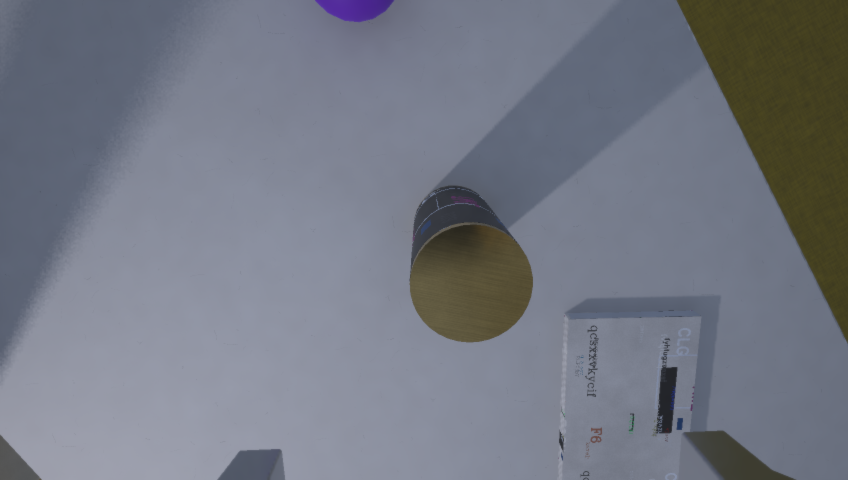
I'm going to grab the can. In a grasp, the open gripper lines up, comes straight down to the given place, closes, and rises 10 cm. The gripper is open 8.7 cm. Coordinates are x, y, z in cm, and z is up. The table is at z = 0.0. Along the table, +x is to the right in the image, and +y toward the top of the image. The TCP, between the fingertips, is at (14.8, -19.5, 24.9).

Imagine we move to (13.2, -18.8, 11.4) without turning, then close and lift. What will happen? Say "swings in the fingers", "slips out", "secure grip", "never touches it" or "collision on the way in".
collision on the way in

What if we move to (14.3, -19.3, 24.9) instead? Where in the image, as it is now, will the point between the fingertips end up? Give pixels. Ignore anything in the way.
(457, 463)

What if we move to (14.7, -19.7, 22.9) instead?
(469, 426)

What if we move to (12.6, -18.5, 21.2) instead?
(390, 356)

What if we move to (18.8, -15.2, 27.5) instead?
(762, 329)

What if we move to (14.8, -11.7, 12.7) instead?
(453, 113)

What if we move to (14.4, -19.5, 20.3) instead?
(452, 372)

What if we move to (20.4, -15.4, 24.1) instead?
(735, 278)
